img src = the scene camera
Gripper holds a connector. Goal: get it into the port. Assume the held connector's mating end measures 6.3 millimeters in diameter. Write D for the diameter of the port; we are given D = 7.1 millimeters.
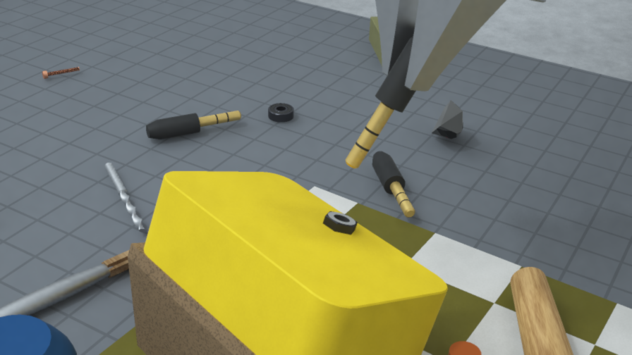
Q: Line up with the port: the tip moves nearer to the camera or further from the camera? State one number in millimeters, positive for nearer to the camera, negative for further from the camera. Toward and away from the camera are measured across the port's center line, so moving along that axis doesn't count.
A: 6.6
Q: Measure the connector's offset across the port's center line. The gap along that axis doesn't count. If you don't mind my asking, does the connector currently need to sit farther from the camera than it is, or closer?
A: closer
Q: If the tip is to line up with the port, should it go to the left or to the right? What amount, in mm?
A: Right, 3.7 mm
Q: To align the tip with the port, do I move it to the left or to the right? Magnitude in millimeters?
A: Right, 3.7 mm
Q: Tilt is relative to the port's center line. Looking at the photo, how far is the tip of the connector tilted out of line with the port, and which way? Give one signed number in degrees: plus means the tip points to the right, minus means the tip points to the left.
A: -12°
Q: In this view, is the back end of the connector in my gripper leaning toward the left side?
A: No
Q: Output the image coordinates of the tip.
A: (350, 165)
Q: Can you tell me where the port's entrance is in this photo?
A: (341, 218)
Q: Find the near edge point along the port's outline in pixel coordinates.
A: (340, 221)
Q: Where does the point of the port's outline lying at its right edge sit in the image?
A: (349, 221)
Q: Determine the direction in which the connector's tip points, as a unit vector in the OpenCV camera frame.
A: [-0.50, 0.82, 0.27]
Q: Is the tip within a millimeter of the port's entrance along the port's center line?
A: No
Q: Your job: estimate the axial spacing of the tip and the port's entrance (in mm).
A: 20.7 mm
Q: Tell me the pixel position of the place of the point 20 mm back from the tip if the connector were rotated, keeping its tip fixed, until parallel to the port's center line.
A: (366, 120)
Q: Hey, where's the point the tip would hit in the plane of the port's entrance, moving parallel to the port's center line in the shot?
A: (335, 210)
